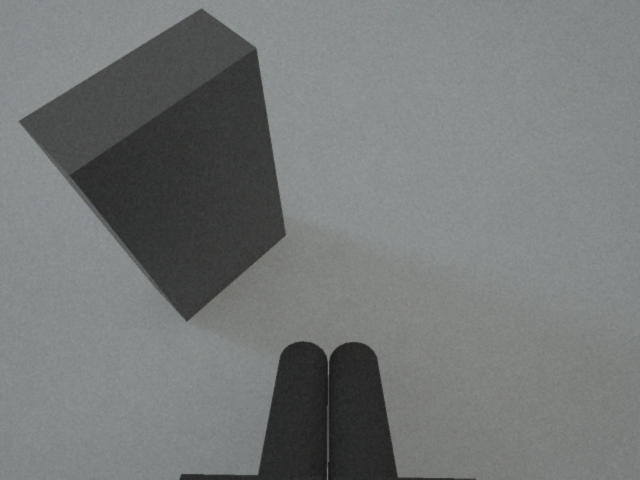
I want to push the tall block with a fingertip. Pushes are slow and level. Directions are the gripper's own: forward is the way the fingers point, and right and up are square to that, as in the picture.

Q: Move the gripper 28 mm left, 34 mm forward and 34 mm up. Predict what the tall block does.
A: It slides, and turns counterclockwise by about 45° (seen from above).

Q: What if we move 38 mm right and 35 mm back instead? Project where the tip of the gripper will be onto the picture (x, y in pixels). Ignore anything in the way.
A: (529, 479)

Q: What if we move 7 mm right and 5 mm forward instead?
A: (354, 363)
